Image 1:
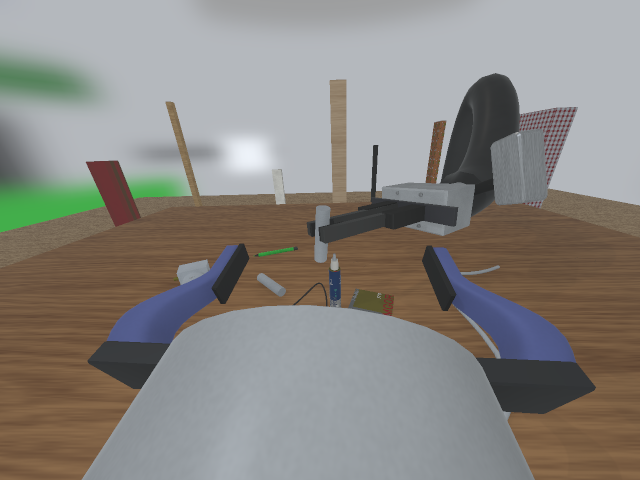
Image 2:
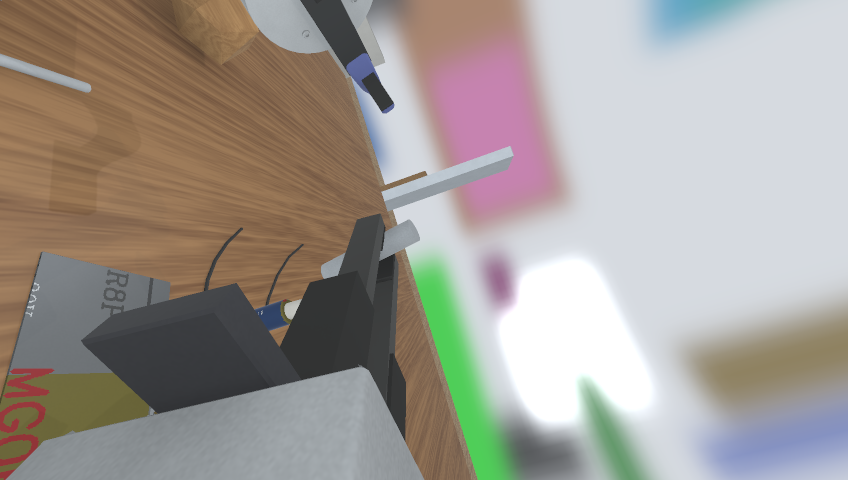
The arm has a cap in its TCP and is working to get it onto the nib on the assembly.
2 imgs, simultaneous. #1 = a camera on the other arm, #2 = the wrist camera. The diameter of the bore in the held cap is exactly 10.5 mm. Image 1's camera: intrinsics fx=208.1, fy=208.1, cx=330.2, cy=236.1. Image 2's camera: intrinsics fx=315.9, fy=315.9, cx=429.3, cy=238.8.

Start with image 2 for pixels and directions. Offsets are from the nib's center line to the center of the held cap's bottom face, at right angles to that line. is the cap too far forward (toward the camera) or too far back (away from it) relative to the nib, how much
too far back, 15.1 mm

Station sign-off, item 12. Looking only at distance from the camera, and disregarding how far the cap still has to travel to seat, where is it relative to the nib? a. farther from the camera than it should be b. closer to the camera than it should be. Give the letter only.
a

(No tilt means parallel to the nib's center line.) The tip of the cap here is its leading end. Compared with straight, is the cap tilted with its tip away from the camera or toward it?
It's tilted with its tip away from the camera.

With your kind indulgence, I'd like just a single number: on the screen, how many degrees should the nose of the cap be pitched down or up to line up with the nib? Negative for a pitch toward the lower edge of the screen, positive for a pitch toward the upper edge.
+8°
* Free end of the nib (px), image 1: [334, 254]
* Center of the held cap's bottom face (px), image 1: [320, 259]
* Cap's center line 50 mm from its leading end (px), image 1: [322, 215]
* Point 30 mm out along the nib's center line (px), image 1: [333, 228]
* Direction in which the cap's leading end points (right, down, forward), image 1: [-0.07, 0.86, 0.51]
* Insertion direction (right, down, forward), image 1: [0.03, 0.92, 0.39]
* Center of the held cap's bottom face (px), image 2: [328, 274]
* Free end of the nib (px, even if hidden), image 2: [320, 301]
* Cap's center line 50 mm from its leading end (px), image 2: [402, 236]
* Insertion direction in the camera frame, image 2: [-0.94, 0.32, 0.10]
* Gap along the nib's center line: 1.5 mm
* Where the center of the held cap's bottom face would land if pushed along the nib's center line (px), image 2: [325, 275]
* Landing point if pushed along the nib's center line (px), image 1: [320, 260]
